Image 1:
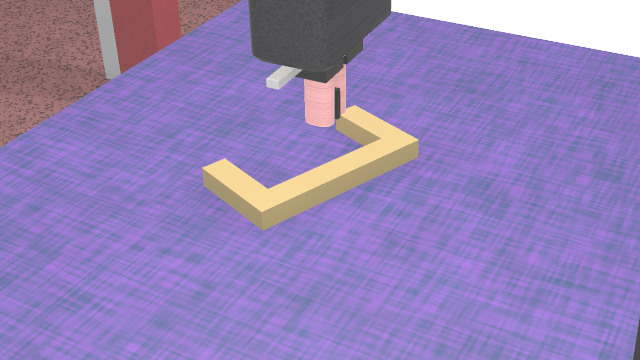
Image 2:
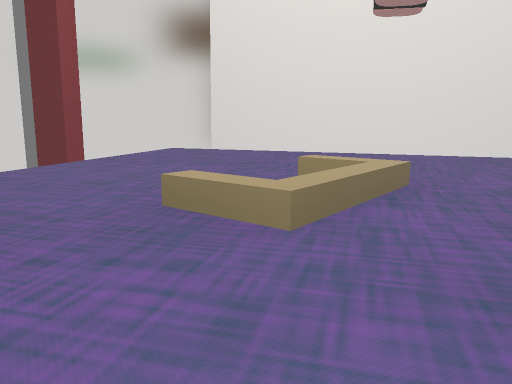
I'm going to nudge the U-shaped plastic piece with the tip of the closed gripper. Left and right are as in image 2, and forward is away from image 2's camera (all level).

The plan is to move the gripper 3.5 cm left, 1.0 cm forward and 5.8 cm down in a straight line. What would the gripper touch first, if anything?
Nothing
